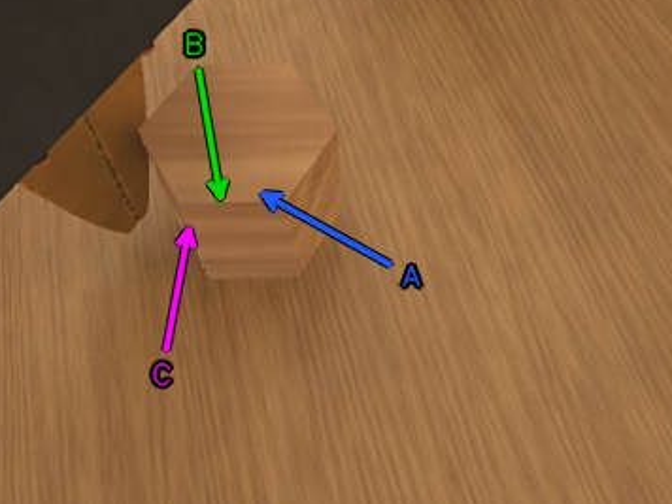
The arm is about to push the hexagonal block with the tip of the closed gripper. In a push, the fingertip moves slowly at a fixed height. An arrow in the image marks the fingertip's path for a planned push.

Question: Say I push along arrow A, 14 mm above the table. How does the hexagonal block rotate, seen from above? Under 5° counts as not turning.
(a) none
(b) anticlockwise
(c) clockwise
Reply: a
